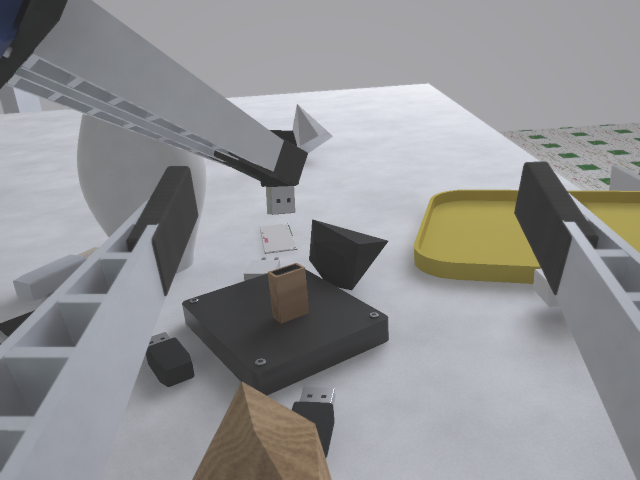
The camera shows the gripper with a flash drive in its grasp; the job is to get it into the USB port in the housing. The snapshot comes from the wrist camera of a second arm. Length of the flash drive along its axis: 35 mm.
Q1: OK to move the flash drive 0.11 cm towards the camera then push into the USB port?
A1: No. Tilt the flash drive's top 3° left and 15° towards the camera, pivoting on its tip. Twist it 4° clockwise, as seen from its top. Then make that move, and push it straight in.
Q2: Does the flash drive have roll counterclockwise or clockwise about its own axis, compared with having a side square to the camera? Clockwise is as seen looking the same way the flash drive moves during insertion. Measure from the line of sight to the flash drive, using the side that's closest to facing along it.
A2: counterclockwise
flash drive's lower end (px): (281, 213)
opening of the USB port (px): (286, 269)
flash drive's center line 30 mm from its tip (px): (277, 143)
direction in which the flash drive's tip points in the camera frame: [0.04, 0.99, 0.10]
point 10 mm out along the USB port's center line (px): (284, 249)
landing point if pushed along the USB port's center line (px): (287, 268)
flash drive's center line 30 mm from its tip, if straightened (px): (274, 145)
